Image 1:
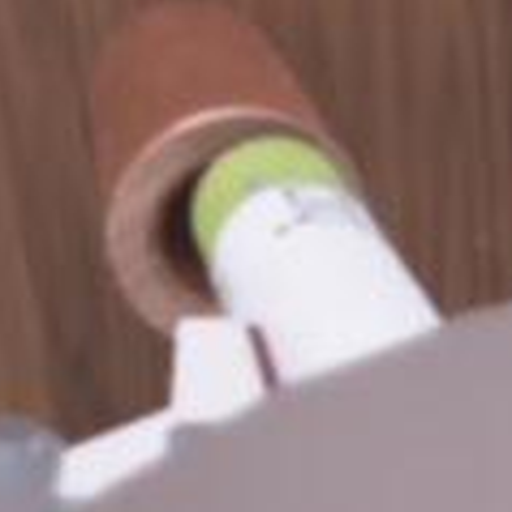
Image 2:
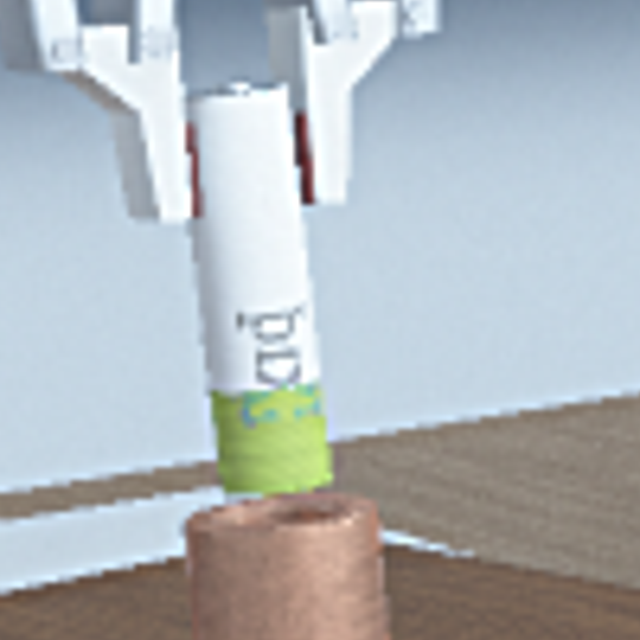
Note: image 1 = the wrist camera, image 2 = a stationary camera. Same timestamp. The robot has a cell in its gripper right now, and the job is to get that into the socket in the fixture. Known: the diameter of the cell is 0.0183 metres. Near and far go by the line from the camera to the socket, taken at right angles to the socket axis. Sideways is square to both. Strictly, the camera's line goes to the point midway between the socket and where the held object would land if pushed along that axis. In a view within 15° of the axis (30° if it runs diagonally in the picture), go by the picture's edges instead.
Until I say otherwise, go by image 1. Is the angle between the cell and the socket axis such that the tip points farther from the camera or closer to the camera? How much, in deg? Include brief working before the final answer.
Tip at (270, 211)
30 mm back along its center line: (320, 309)
If it were straight, that would be at (312, 308)
The difference has a component of 3.8 px farther from the camera
At about 9.11 px/mm, that's 3.8 / 9.11 = 0.4 mm
Its back end leans asin(0.4 / 30) = 1° that way, so its tip points closer to the camera
Answer: 1 deg closer
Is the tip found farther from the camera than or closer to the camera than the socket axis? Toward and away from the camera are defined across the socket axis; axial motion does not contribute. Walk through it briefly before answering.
Image 1: tip at (270, 211), socket at (240, 237)
Image 2: tip at (276, 486), socket at (280, 511)
Let g be the gap along the axis, d the offset away from image 1's camera, and s the offset to the right in image 1
s ≈ 4.4 mm
In image 1 it looks -1.7 mm out along the axis: 0.36 g + 0.93 d - 0.03 s = -1.7
In image 2 it looks 4.2 mm out along the axis: 0.98 g + 0.12 d - 0.13 s = 4.2
Solving: g = 5.3 mm, d = -3.7 mm
Answer: Closer
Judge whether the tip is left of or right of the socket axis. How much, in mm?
4.4 mm right
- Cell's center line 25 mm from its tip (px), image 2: (258, 335)
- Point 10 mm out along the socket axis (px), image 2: (274, 452)
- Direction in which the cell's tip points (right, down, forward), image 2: [0.12, 0.99, 0.12]
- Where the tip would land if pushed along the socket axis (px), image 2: (279, 518)
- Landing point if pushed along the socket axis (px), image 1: (263, 197)
